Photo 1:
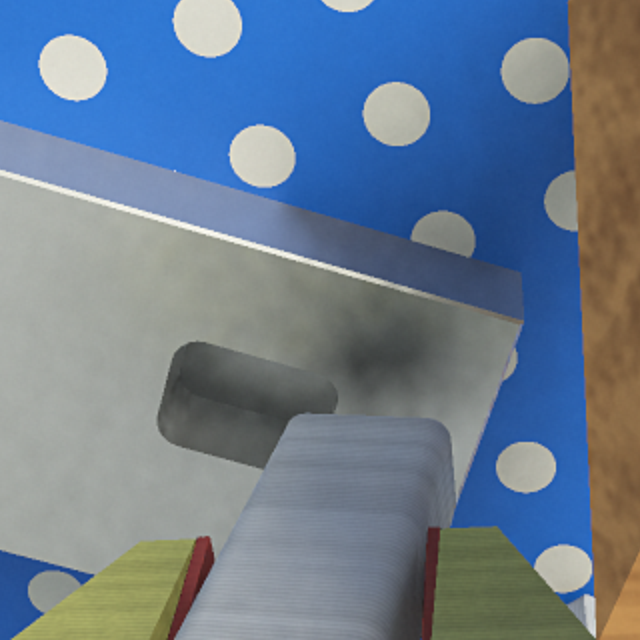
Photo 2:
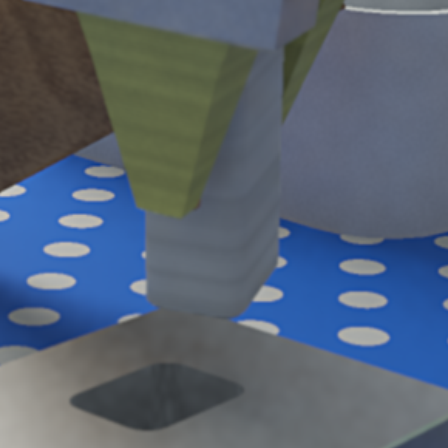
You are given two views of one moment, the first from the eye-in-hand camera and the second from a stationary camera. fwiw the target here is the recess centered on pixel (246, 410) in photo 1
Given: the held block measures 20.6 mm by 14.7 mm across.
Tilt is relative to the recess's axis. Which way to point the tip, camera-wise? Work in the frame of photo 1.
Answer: Away from the camera.
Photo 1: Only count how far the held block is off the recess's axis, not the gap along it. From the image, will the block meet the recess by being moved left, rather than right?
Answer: Yes
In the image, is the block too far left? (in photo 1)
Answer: No
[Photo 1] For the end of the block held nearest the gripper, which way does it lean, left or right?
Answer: left
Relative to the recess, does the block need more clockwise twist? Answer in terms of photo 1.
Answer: Yes.
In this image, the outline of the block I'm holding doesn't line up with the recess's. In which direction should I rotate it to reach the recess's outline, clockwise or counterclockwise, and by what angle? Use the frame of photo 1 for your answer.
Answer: Clockwise, 21°.
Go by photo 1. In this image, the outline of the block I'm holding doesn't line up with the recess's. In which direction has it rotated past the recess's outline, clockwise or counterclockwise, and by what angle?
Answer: Counterclockwise, 21°.
